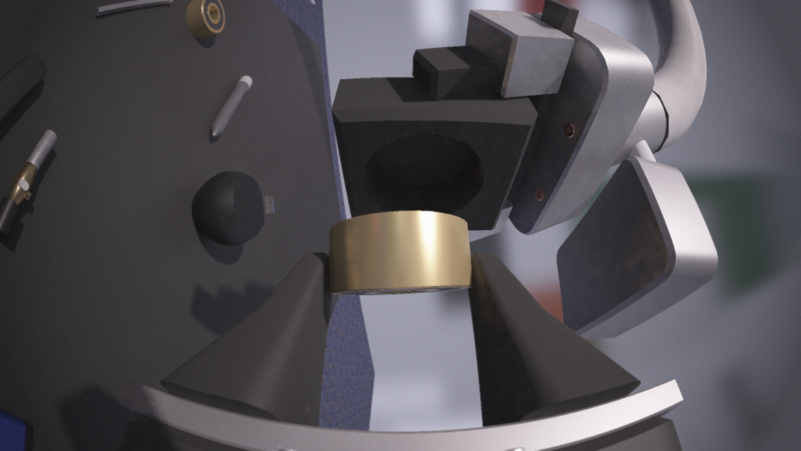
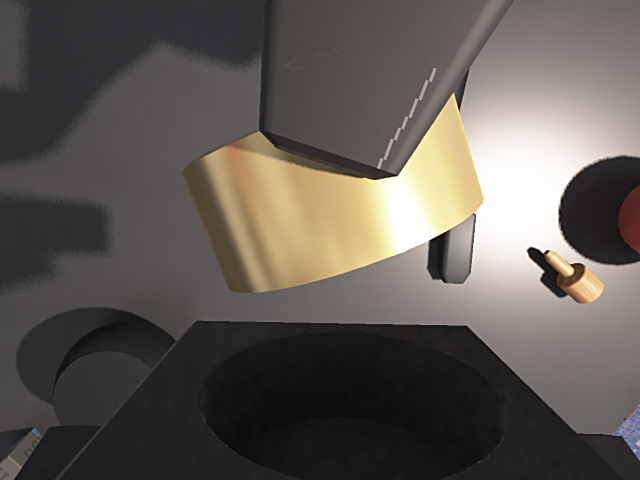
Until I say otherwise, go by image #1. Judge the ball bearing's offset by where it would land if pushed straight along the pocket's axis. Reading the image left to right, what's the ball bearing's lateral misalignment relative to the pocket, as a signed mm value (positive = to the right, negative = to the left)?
-8 mm

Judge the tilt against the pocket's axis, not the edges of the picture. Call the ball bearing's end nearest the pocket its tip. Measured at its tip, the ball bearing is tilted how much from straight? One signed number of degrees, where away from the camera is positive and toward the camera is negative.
-21°

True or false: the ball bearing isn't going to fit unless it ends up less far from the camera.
False

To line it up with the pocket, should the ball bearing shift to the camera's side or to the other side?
the other side

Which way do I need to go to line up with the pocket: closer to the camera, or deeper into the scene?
Deeper into the scene.
